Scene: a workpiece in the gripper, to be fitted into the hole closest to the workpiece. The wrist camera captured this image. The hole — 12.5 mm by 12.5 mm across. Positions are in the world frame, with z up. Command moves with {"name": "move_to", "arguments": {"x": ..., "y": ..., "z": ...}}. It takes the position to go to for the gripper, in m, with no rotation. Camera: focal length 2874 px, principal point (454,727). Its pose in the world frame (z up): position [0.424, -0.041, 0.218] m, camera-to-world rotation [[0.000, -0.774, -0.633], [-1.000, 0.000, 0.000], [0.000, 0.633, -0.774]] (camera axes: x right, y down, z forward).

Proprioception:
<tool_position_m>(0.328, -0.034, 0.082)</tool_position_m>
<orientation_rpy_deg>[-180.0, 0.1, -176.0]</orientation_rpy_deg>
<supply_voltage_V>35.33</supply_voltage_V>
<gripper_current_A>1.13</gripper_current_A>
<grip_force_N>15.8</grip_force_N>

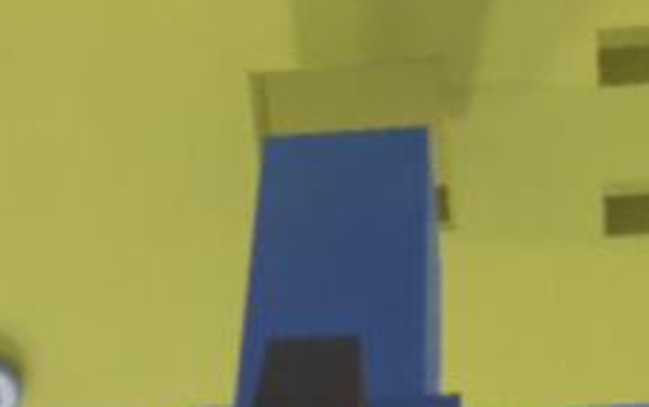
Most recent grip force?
15.8 N
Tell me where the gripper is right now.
(0.328, -0.034, 0.082)
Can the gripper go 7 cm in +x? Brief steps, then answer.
Now at (0.328, -0.034, 0.082)
Move by (0.070, 0.000, 0.000)
x: 0.328 + 0.070 = 0.398
y: -0.034 + 0.000 = -0.034
z: 0.082 + 0.000 = 0.082
=> {"name": "move_to", "arguments": {"x": 0.398, "y": -0.034, "z": 0.082}}
